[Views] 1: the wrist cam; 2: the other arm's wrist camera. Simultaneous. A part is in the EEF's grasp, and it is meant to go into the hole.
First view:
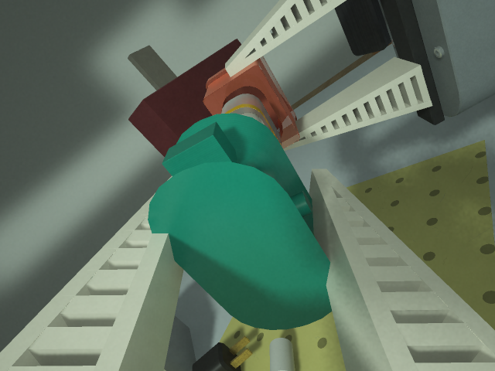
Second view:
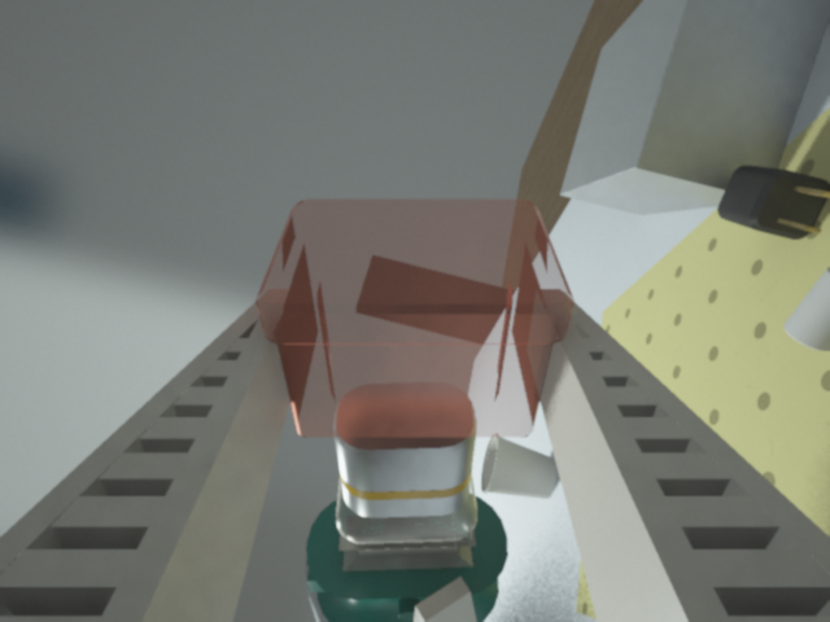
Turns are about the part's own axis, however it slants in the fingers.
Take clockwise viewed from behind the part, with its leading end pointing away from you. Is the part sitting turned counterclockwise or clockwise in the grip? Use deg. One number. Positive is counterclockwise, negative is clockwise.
29

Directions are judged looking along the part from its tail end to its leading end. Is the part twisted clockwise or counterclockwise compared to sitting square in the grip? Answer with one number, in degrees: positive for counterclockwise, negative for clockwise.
29

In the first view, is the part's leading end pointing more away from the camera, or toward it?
Away

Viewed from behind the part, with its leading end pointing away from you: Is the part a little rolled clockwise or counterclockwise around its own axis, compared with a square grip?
Counterclockwise

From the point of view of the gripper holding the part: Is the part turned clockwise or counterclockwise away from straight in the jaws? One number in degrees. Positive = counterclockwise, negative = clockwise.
29
